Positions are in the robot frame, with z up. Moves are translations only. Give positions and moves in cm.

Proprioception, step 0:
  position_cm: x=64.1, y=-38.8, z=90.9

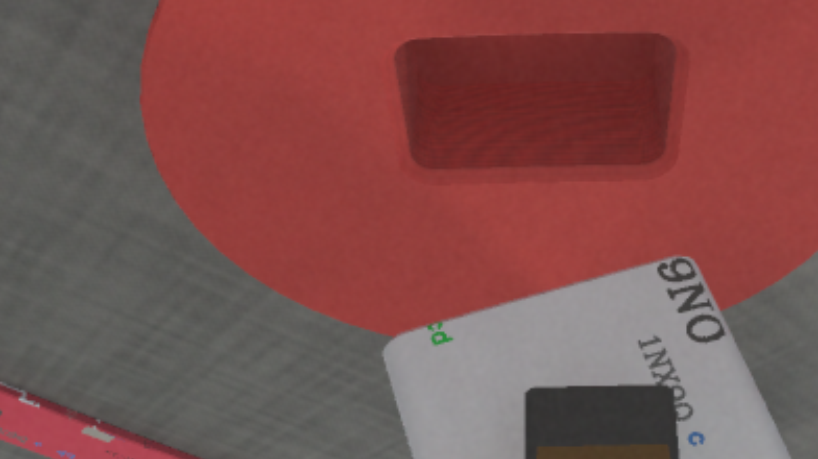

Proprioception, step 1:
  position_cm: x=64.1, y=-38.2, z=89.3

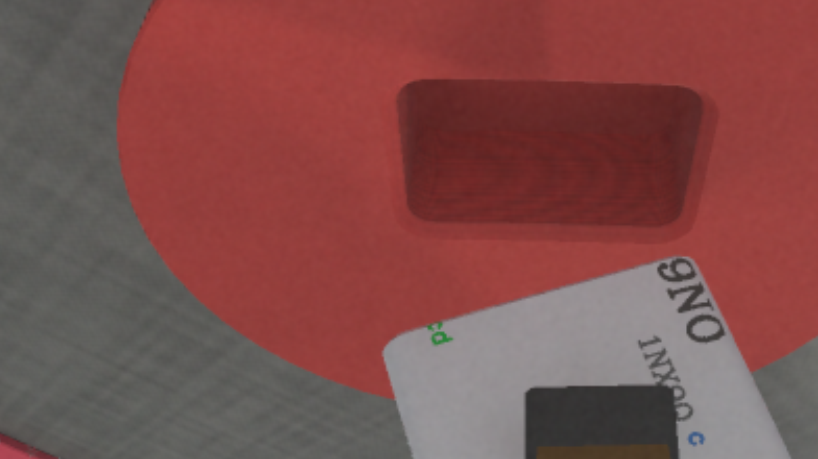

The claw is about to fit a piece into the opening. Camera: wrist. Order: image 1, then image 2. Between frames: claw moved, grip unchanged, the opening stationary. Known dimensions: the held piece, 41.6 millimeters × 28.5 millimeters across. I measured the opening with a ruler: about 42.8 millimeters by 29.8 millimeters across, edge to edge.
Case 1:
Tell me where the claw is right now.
x=64.1, y=-38.2, z=89.3
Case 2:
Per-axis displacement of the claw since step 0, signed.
x=0.0, y=0.6, z=-1.6
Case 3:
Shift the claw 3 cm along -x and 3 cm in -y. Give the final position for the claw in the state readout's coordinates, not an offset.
x=61.1, y=-41.2, z=89.3
